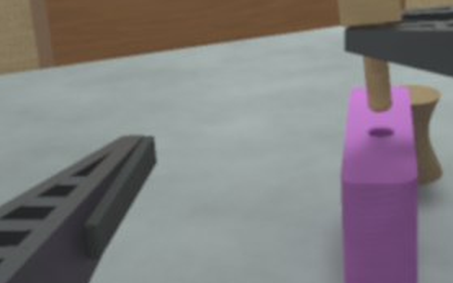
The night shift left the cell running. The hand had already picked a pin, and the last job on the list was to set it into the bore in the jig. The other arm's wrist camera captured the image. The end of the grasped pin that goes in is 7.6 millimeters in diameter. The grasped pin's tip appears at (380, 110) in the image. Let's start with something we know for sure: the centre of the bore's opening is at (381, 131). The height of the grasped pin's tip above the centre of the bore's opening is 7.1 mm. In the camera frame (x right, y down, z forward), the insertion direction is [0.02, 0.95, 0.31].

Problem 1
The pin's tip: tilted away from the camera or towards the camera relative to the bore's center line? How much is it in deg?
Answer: 4 degrees towards

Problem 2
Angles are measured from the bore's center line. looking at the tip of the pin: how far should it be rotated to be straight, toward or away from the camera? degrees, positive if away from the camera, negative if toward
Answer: +4°

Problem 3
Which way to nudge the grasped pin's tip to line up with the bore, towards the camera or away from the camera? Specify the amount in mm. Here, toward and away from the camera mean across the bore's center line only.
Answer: 0.0 mm

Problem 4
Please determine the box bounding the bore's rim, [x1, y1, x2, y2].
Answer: [368, 127, 393, 136]

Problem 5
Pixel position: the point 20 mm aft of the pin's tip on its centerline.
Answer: (374, 46)

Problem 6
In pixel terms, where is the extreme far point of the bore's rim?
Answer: (380, 127)

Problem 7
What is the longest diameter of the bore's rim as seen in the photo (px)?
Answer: 25

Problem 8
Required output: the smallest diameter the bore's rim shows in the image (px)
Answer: 9

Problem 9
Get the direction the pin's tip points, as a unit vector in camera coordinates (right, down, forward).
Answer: [0.10, 0.96, 0.25]

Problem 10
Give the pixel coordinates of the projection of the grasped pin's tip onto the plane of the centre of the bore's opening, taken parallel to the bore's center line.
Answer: (380, 131)

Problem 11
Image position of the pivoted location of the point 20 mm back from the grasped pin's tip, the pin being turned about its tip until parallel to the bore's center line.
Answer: (379, 47)
